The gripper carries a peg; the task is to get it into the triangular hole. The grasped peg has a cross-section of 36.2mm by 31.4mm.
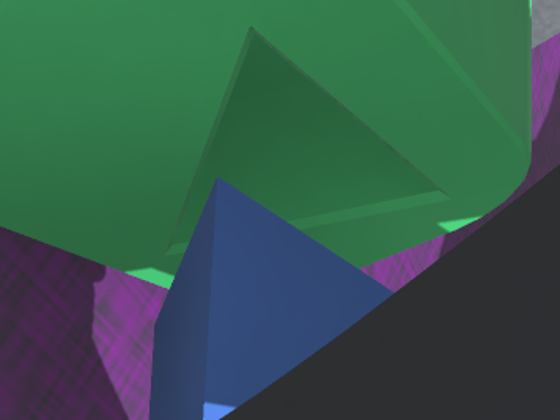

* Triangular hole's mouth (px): (283, 183)
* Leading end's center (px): (254, 277)
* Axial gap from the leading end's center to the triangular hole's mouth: 10 mm
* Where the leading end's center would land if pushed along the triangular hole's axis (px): (255, 201)
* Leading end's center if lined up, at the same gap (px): (282, 263)
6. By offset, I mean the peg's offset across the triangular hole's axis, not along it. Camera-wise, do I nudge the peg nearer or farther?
nearer
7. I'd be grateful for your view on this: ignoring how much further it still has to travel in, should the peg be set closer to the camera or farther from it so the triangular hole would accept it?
closer
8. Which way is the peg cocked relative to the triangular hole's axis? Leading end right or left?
Right
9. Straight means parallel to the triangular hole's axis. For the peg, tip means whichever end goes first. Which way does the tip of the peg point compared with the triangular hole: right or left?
Right
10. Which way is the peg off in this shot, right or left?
It's off to the left.
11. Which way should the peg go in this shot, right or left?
It should go right.
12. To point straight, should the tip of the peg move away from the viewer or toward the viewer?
toward
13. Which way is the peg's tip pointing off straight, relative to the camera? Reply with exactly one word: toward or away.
away
